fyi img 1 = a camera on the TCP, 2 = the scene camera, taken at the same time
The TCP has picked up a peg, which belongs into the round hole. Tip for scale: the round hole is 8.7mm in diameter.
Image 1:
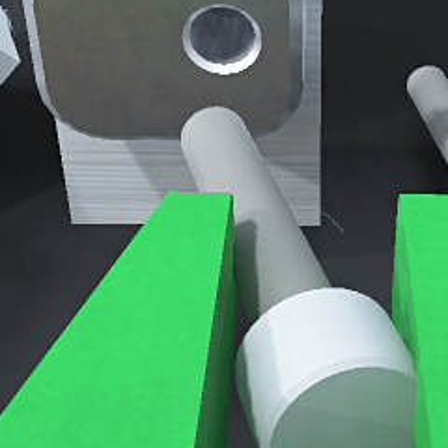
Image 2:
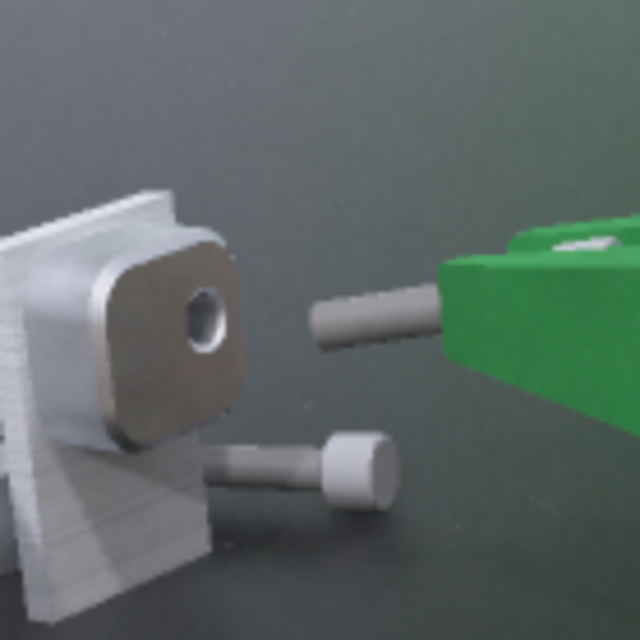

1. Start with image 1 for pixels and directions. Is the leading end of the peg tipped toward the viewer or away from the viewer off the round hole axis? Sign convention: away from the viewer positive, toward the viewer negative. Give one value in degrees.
12
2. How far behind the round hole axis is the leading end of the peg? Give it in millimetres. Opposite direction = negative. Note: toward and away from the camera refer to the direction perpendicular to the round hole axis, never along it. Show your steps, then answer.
Image 1: leading end at (213, 137), round hole at (221, 39)
Image 2: leading end at (320, 327), round hole at (205, 320)
Let g be the gap along the axis, d the offset away from image 1's camera, and s the offset to the right in image 1
s ≈ 0.8 mm
In image 1 it looks 11.0 mm out along the axis: 0.5 g + 0.87 d - 0.01 s = 11.0
In image 2 it looks 18.1 mm out along the axis: 0.77 g + 0.08 d + 0.63 s = 18.1
Solving: g = 22.9 mm, d = -0.5 mm
Final answer: -0.5
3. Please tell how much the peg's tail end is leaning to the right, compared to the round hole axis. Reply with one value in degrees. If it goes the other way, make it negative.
15
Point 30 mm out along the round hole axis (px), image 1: (200, 178)
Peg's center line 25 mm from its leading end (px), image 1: (266, 252)
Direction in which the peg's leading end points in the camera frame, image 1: [-0.26, -0.42, 0.87]
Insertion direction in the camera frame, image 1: [0.02, -0.56, 0.83]
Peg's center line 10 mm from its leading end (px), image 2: (378, 318)
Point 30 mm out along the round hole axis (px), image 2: (352, 334)
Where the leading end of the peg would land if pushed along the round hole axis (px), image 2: (209, 316)
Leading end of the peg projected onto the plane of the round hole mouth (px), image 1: (228, 36)
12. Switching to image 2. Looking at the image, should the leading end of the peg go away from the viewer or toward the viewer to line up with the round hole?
Toward
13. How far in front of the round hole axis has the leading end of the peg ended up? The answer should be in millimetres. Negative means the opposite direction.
-0.7
